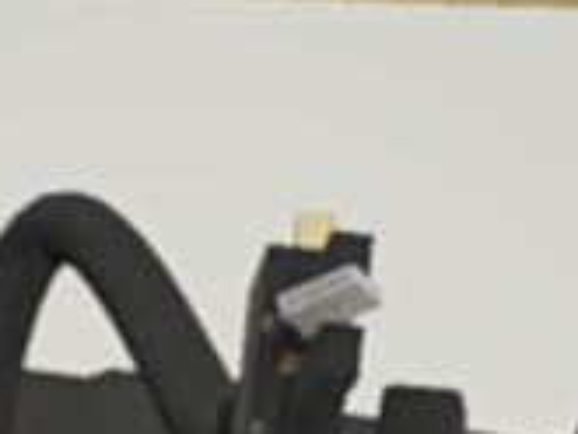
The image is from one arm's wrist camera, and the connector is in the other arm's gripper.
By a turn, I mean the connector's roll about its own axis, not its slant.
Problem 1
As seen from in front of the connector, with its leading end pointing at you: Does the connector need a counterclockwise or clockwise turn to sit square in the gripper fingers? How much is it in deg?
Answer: 20° clockwise

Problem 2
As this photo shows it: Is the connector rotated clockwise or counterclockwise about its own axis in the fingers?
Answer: Counterclockwise

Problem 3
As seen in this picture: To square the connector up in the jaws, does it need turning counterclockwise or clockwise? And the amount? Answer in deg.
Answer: 20° clockwise

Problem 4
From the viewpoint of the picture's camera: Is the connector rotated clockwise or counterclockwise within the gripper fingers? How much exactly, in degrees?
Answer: 20° counterclockwise
